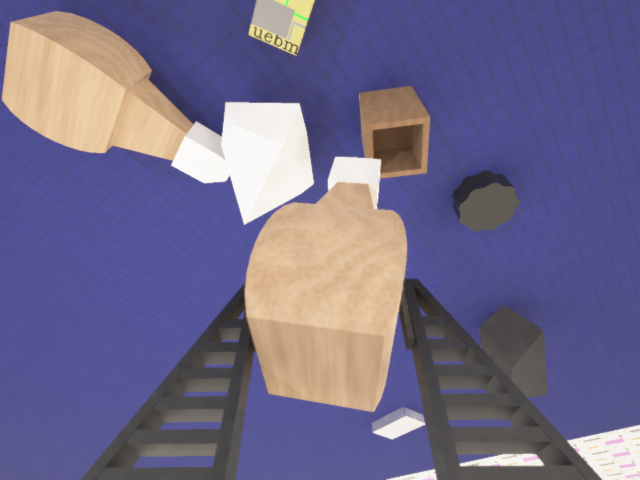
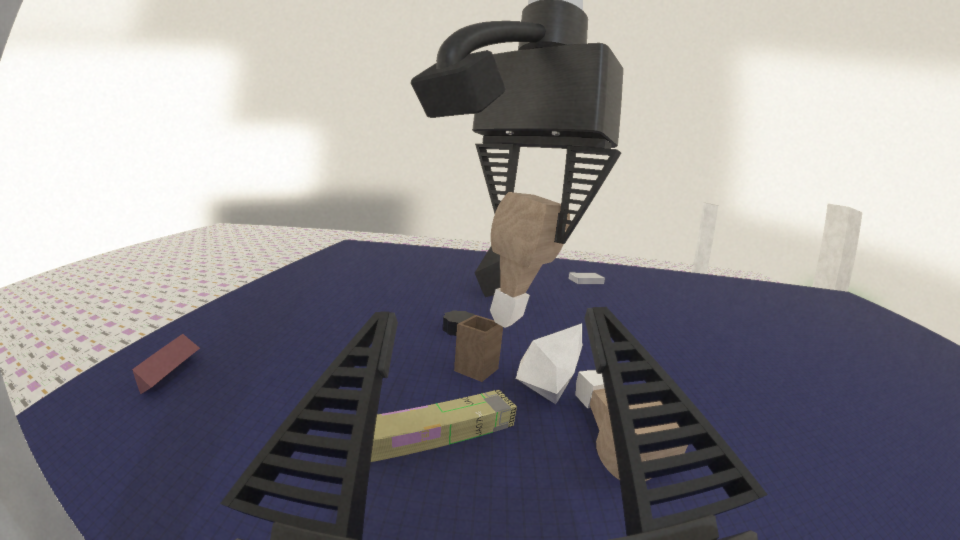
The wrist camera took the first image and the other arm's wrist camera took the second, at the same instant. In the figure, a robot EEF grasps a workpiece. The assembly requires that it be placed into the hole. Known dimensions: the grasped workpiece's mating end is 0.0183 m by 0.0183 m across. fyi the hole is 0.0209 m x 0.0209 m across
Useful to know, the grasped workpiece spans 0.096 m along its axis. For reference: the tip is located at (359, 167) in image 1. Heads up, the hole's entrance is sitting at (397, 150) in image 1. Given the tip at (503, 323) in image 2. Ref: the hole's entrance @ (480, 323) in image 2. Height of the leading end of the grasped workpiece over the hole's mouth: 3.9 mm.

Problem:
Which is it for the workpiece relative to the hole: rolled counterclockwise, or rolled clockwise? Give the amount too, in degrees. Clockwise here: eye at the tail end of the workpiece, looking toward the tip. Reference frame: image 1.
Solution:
6° clockwise

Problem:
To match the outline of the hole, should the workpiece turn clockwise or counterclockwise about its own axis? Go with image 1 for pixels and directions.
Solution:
counterclockwise

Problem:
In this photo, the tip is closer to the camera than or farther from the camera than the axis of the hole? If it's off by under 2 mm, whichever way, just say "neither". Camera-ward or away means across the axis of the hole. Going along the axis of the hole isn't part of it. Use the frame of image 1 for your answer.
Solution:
neither

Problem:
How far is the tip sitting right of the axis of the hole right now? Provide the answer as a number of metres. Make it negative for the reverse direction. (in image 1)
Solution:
-0.018

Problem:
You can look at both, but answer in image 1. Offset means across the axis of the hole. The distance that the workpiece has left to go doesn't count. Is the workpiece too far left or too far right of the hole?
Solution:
left

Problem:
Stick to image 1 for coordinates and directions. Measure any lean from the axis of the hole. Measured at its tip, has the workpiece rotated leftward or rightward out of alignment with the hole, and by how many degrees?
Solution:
Rightward, 10°

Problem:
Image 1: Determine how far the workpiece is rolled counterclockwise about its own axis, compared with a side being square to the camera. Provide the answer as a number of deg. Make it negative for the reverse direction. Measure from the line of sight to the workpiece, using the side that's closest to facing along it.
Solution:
8
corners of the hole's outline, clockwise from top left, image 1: (372, 130), (423, 123), (421, 168), (374, 174)
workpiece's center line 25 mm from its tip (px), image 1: (352, 200)
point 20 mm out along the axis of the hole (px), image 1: (405, 173)
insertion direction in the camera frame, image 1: [0.01, -0.64, 0.77]
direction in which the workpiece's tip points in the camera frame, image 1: [0.19, -0.65, 0.74]
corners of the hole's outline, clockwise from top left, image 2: (461, 324), (476, 316), (499, 323), (485, 331)
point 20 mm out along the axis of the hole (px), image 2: (483, 299)
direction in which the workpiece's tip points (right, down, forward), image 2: [-0.24, 0.92, 0.32]
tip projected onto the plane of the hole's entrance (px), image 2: (502, 328)
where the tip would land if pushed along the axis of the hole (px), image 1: (358, 163)

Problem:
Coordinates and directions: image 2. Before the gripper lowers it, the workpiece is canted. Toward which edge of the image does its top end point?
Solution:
Right

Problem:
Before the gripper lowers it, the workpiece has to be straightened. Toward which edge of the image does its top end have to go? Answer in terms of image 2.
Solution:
Left
